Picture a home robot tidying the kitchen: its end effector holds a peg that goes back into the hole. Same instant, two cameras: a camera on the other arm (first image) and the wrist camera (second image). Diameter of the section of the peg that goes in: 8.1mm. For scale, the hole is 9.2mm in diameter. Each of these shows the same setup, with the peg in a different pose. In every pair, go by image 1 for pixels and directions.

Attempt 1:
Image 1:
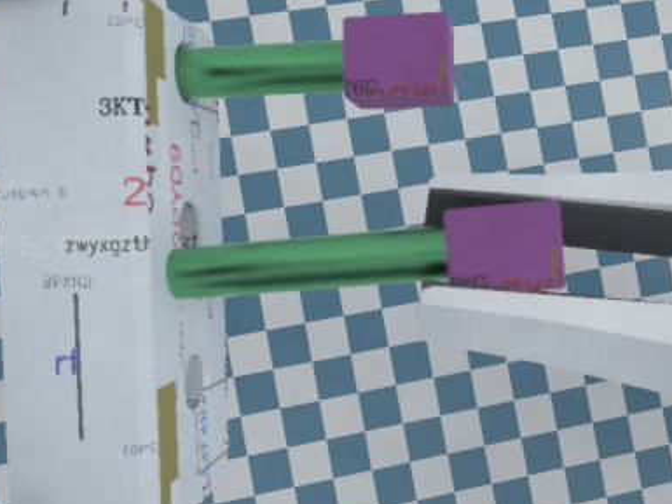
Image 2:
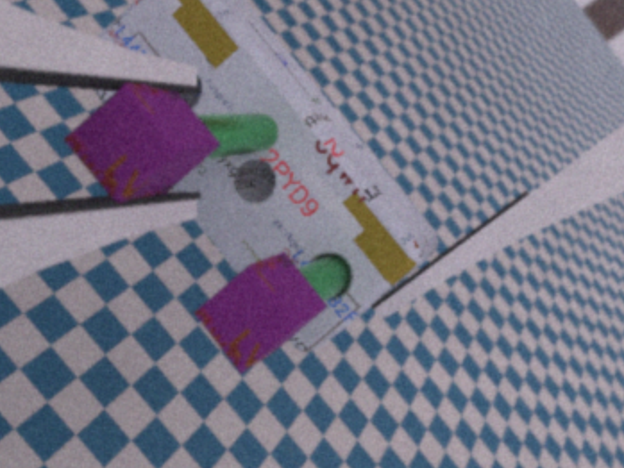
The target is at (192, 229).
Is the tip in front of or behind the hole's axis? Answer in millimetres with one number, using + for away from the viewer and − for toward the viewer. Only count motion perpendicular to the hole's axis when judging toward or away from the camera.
-7.4

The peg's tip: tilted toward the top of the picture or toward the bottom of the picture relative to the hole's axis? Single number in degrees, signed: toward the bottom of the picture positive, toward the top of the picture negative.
4

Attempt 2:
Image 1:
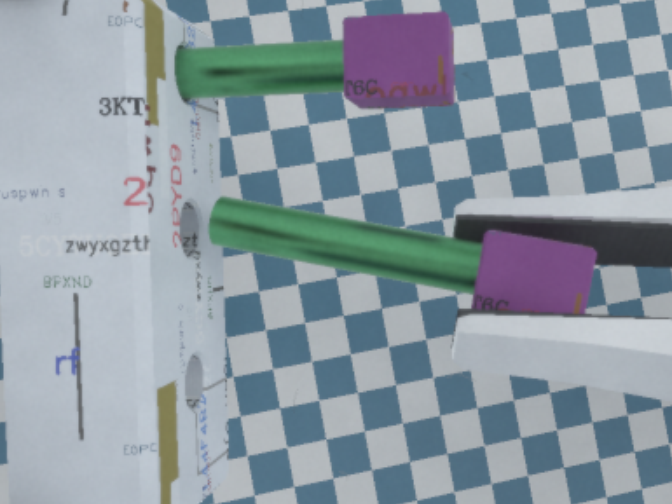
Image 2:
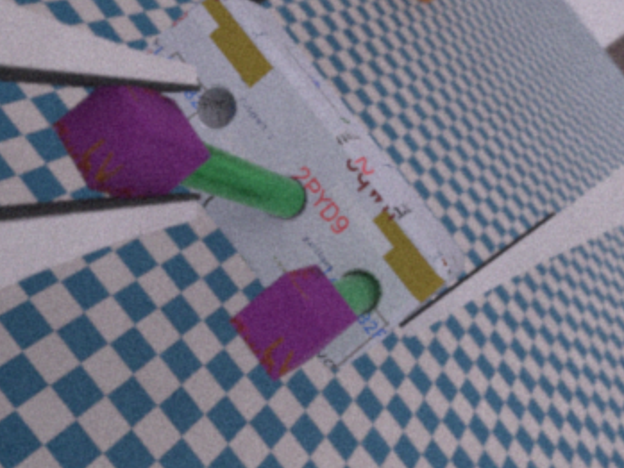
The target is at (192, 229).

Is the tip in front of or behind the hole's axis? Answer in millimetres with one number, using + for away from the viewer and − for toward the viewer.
-1.8

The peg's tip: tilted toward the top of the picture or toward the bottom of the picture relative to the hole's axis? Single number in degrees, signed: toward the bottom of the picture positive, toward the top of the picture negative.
-11

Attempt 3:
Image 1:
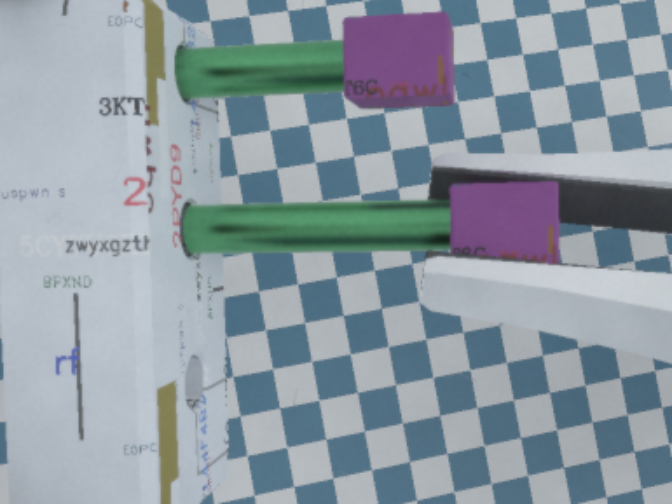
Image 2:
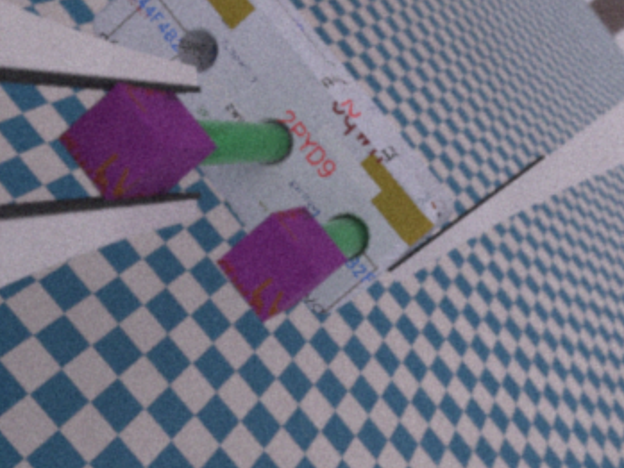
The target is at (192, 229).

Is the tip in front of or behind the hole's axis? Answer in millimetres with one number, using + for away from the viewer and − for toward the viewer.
0.0

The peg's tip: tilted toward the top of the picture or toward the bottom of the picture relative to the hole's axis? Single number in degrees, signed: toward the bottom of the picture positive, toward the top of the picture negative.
0
